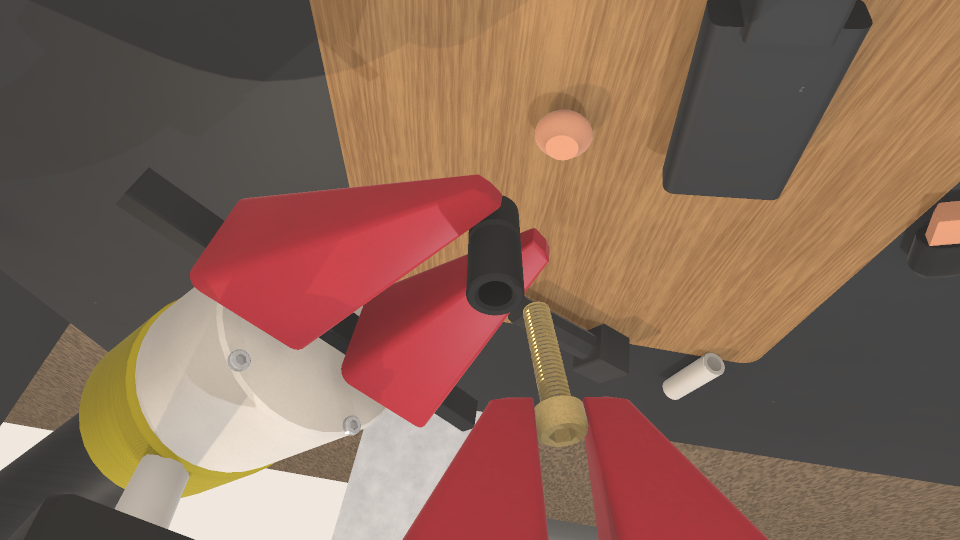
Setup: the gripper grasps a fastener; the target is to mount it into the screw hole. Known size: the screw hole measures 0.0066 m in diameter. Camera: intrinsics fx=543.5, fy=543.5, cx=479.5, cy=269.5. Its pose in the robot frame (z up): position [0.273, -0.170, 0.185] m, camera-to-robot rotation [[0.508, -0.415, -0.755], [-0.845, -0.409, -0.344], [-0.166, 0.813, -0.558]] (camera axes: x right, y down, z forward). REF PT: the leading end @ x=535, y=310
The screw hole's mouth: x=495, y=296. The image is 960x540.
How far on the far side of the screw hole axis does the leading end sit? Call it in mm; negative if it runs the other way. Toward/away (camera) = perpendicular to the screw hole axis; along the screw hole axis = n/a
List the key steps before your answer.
Leading end at x=535, y=310, screw hole at x=495, y=296
Gap along the axis ≈ 4.9 mm
Pushed straight in, it lands at x=534, y=291
Its miss has a component of 2.8 px closer to the camera
Scale that way ≈ 3.9 px/mm
Offset = 2.8 / 3.9 = 0.7 mm
=> -0.7
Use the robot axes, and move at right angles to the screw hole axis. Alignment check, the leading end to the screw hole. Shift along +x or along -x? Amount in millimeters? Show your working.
Move right ≈ -7.2 mm, along [0.57, -0.80, -0.18]
Move farther from the camera ≈ 0.7 mm, along [-0.76, -0.60, 0.23]
x: -7.2 × 0.57 + 0.7 × -0.76 = -4.6 mm
=> -x, 4.6 mm
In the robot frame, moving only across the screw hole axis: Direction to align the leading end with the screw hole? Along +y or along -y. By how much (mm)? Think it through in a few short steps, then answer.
Move right ≈ -7.2 mm, along [0.57, -0.80, -0.18]
Move farther from the camera ≈ 0.7 mm, along [-0.76, -0.60, 0.23]
y: -7.2 × -0.8 + 0.7 × -0.6 = 5.3 mm
=> +y, 5.3 mm
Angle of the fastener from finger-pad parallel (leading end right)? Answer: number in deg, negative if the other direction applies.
-6
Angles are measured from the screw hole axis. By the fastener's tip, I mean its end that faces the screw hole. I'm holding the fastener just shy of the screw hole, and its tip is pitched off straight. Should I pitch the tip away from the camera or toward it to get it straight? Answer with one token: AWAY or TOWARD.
AWAY
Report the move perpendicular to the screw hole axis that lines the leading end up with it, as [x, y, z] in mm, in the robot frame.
[-4.7, 5.4, 1.4]
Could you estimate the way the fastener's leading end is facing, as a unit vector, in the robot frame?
[-0.30, 0.11, -0.95]
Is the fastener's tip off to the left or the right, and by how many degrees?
The left, 6°
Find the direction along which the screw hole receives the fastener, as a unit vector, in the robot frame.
[-0.29, 0.00, -0.96]
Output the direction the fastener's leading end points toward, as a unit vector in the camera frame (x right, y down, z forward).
[-0.09, -0.69, 0.72]
